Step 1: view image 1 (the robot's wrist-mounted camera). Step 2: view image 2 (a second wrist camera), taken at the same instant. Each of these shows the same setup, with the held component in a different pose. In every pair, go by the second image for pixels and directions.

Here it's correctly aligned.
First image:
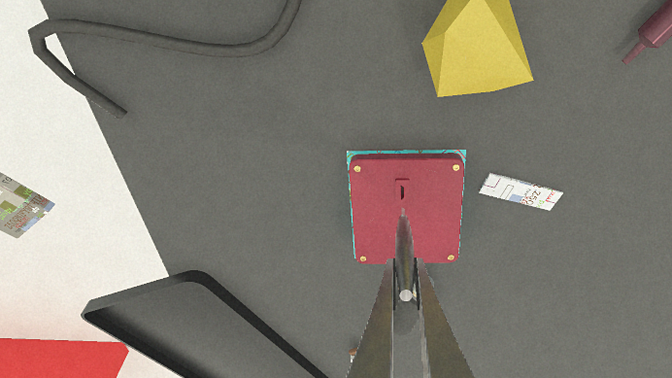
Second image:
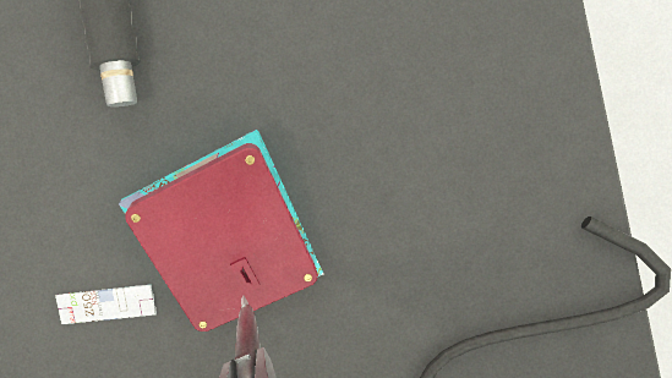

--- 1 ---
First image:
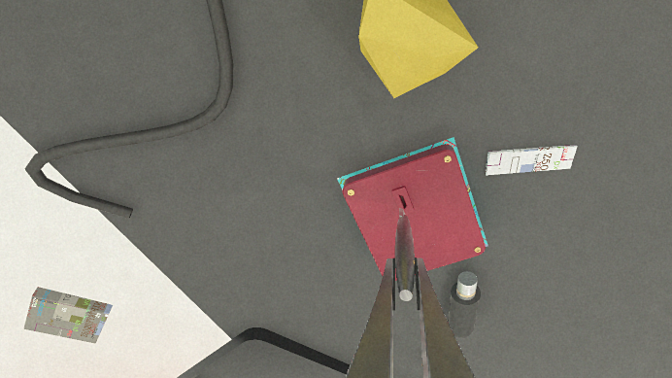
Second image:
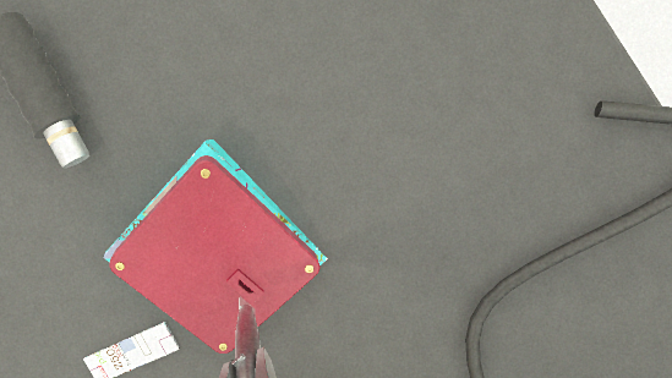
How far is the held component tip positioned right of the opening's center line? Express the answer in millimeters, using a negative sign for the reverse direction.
0
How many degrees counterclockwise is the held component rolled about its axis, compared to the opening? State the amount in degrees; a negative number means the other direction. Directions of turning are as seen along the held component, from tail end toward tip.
0

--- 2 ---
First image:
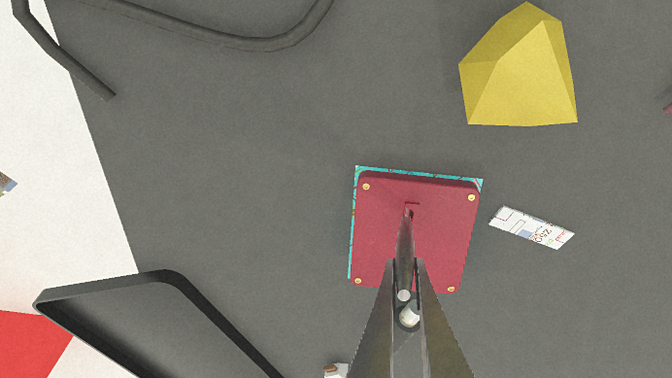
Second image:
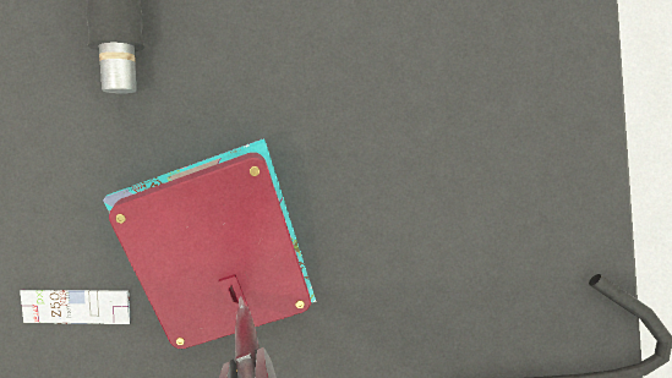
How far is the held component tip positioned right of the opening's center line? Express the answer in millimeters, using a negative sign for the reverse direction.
4
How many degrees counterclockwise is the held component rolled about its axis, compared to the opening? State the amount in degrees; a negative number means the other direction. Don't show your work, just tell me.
2

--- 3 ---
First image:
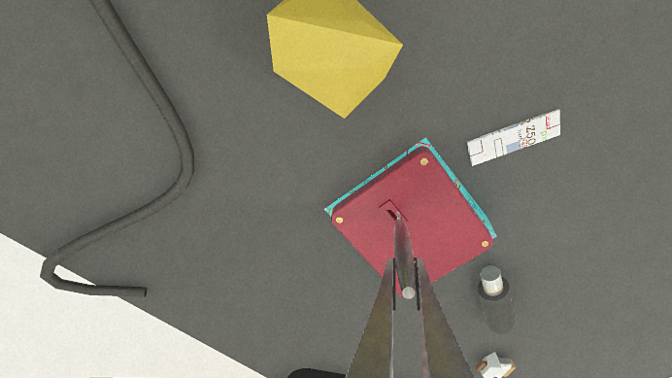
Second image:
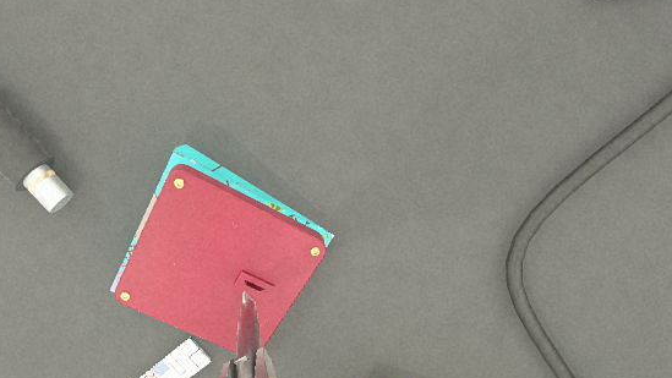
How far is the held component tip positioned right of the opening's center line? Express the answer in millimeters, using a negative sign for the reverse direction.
-3
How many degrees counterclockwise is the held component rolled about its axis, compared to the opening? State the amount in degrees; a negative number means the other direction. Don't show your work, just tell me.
-28

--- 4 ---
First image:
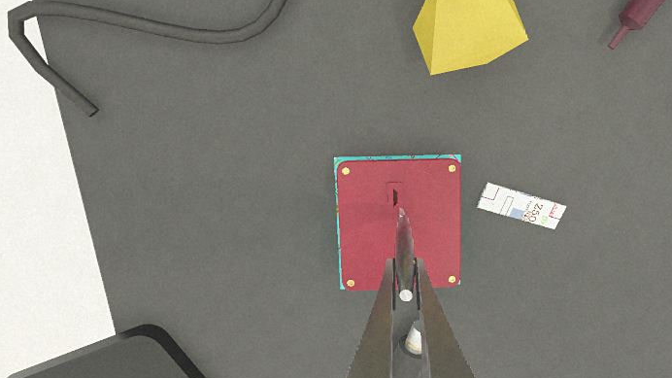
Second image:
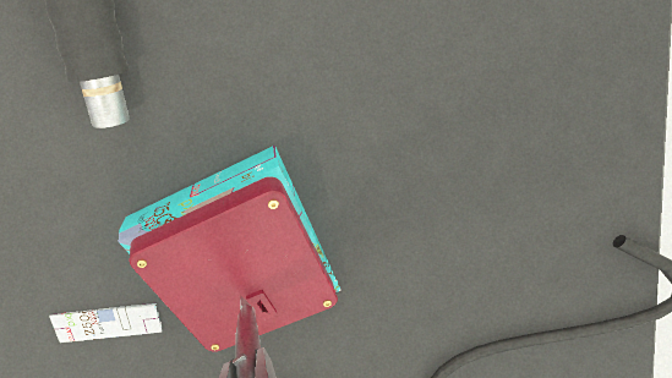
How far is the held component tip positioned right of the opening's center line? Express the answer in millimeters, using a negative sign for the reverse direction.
-7
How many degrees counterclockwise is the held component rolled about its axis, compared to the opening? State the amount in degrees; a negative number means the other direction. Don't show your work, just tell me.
15
